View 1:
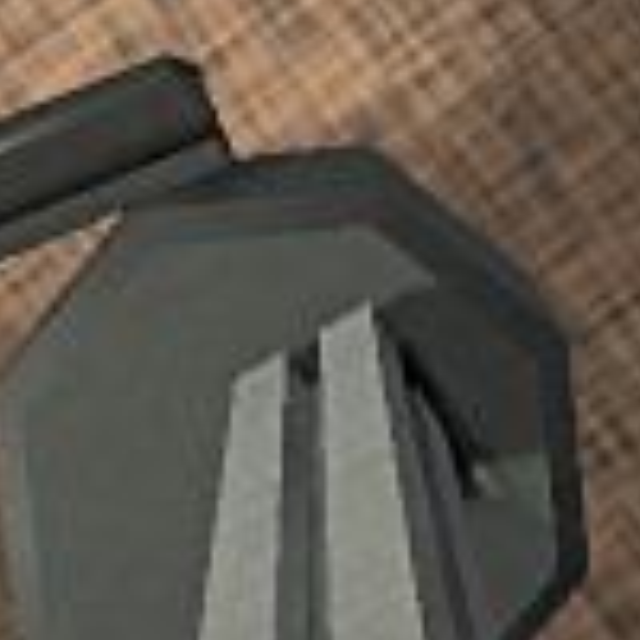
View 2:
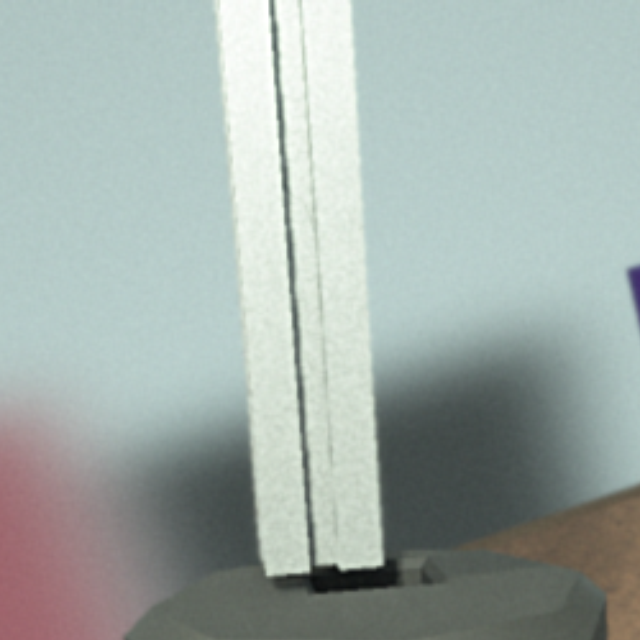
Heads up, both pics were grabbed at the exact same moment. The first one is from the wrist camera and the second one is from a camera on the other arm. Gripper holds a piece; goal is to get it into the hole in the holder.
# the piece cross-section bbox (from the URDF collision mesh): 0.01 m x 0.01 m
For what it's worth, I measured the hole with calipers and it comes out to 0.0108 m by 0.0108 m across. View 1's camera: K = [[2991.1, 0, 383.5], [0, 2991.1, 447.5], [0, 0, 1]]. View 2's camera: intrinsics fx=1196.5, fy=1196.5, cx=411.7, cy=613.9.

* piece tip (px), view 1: x=340, y=407
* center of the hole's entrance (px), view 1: x=374, y=463
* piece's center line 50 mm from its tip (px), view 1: x=353, y=580
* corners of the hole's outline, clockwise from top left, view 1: x=263, y=431, x=407, y=353, x=484, y=494, x=342, y=571
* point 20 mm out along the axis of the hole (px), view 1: x=382, y=526
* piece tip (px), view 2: x=319, y=560
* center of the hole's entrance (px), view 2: x=371, y=574
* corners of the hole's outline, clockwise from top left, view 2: x=307, y=568, x=420, y=558, x=440, y=581, x=317, y=592
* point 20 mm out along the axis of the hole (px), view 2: x=357, y=348
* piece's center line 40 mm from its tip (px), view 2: x=285, y=80
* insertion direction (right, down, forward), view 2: [0.05, 0.97, 0.24]
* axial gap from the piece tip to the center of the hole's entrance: 0.17 cm
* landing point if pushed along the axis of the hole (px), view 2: x=320, y=578
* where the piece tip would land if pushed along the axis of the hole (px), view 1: x=340, y=403

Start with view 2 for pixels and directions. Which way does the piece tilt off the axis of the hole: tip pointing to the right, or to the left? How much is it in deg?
0°

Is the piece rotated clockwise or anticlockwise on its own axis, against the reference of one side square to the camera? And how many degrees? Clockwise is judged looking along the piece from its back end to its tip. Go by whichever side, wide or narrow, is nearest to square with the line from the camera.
anticlockwise, 5°

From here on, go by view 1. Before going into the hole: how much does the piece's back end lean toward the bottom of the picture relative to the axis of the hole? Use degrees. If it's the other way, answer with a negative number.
0
